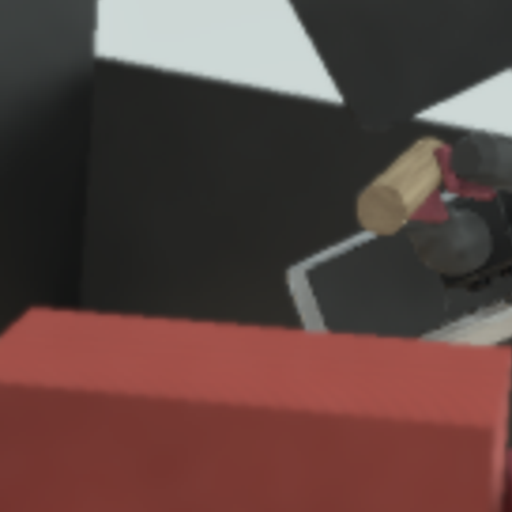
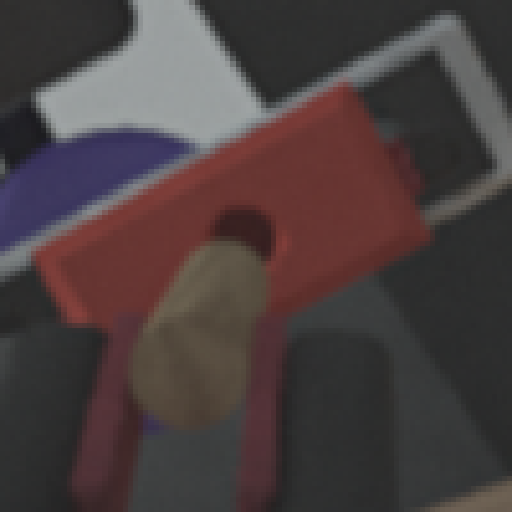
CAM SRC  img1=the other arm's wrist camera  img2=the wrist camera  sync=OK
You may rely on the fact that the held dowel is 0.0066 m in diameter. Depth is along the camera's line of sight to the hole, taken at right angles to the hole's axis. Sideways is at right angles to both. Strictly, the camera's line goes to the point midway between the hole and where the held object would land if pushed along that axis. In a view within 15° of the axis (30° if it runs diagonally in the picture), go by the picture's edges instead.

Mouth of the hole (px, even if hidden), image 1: (258, 426)
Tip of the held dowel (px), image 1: (381, 210)
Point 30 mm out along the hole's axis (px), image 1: (331, 299)
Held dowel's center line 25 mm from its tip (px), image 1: (422, 168)
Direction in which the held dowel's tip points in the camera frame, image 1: [-0.27, 0.44, -0.86]
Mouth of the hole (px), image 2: (243, 241)
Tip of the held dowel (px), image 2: (225, 285)
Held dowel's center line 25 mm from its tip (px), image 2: (196, 355)
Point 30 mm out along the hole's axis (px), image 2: (236, 259)
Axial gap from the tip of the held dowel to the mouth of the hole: 61.1 mm
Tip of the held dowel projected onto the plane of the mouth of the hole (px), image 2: (243, 241)
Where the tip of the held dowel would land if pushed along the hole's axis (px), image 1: (258, 426)
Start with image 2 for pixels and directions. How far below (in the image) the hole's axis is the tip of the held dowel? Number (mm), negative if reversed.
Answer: 0.0
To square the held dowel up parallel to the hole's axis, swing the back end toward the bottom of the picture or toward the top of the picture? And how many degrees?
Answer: Up, 5 degrees
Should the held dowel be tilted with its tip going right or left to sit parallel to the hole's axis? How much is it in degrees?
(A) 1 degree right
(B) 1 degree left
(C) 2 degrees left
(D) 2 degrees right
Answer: C
